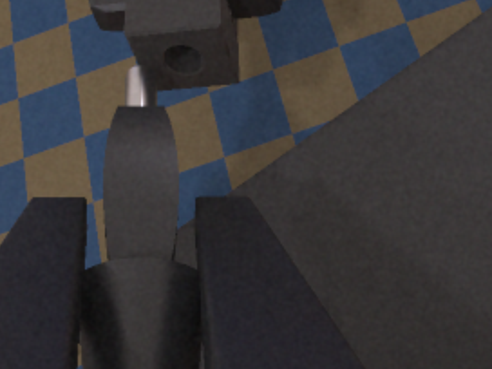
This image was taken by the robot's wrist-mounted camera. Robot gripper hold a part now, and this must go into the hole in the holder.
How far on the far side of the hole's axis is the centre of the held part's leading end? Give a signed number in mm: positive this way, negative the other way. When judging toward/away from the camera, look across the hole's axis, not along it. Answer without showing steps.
1.6

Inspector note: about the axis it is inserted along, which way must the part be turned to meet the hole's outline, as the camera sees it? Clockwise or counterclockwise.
counterclockwise

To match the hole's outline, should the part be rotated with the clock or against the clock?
against

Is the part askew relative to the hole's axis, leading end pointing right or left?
Left

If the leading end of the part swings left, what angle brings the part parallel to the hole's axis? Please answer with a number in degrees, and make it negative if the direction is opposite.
-2
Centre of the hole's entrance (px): (183, 61)
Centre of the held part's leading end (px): (141, 76)
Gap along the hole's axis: 1.7 mm
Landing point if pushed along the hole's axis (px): (141, 65)
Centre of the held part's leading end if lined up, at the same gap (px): (183, 72)
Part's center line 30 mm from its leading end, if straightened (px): (131, 307)
